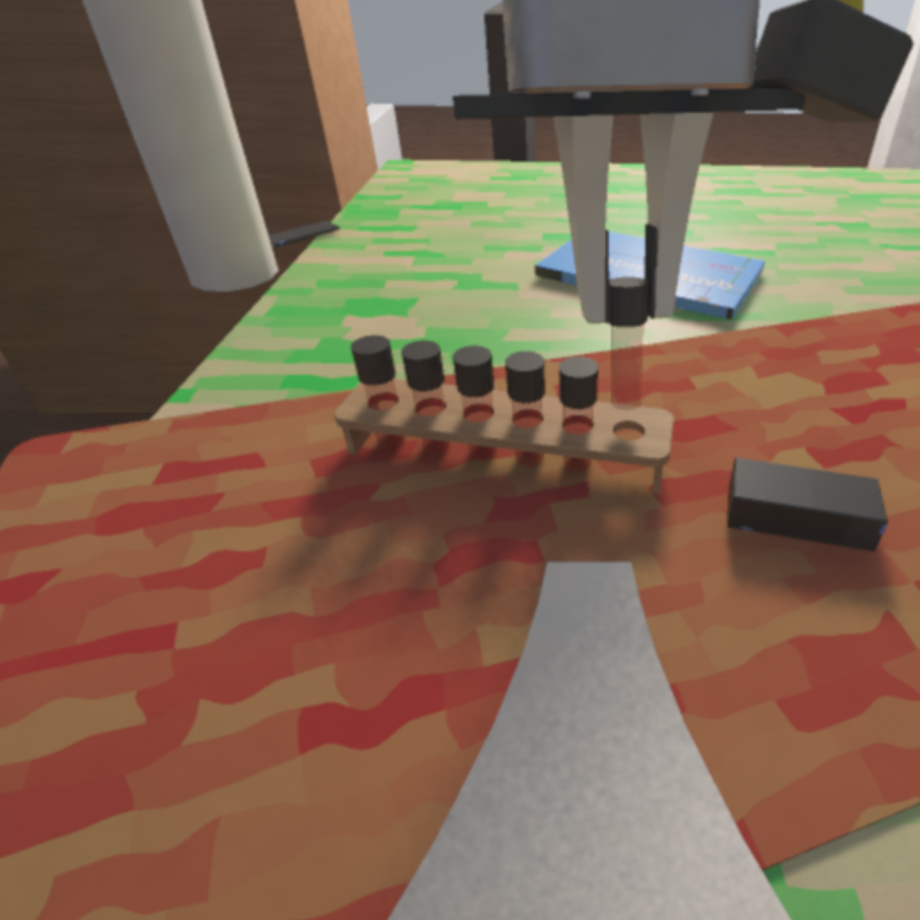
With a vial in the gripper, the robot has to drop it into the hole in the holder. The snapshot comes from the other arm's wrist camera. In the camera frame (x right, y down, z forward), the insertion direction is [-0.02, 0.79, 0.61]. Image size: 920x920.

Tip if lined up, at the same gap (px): [630, 410]
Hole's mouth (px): [628, 430]
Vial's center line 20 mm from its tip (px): [626, 354]
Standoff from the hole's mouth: 9.5 mm
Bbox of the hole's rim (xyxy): [612, 420, 645, 440]
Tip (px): [626, 404]
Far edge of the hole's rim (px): [629, 420]
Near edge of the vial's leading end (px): [626, 410]
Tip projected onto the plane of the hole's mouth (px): [625, 424]
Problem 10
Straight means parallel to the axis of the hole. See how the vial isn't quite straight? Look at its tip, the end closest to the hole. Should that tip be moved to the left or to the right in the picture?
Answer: Left
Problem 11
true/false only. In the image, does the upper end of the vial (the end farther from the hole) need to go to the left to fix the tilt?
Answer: false
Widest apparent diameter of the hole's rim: 33 px
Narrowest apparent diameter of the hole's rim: 20 px
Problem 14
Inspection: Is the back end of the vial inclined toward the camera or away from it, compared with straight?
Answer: The back end is inclined 10° away from the camera.
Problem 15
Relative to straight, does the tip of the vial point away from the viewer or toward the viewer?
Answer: toward
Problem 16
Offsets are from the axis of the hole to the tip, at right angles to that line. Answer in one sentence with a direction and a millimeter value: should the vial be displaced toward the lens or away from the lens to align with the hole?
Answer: It should be displaced 3.7 mm toward the lens.
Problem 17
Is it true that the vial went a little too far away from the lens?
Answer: Yes
